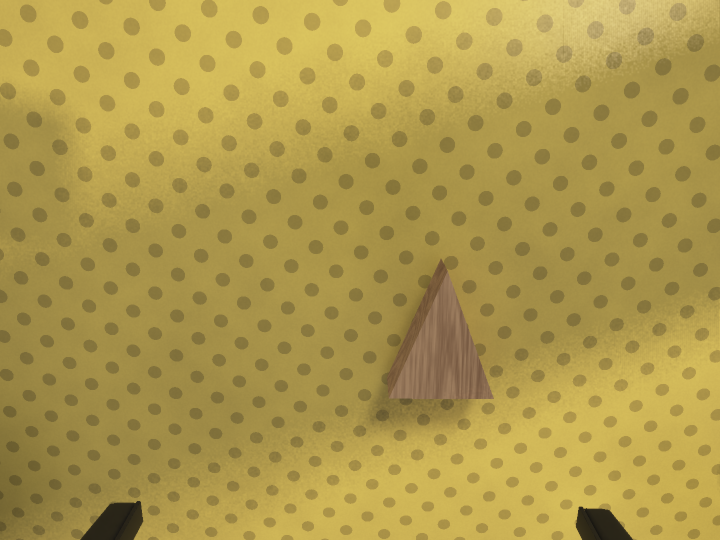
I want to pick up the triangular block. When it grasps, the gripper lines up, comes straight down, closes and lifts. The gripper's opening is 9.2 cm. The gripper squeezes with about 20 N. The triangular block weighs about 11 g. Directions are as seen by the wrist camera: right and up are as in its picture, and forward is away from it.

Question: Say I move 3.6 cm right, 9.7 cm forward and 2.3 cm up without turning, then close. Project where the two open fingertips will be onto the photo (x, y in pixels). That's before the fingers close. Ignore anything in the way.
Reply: (333, 341) and (567, 343)

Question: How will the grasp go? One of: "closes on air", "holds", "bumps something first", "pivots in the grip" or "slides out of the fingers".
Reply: holds

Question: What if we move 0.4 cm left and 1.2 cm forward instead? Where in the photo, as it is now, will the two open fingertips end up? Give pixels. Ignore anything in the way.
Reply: (144, 488) and (537, 493)

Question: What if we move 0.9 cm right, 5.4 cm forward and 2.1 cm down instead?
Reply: (241, 498) and (536, 502)
